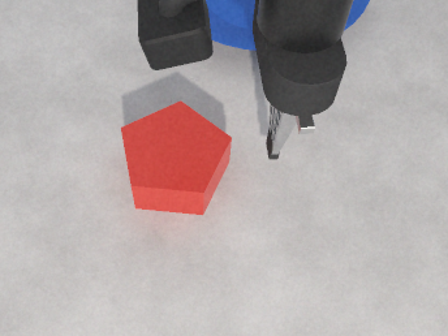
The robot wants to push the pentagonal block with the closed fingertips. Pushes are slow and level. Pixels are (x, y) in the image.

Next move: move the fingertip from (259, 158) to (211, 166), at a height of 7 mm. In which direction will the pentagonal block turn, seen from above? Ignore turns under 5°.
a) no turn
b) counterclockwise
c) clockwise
a
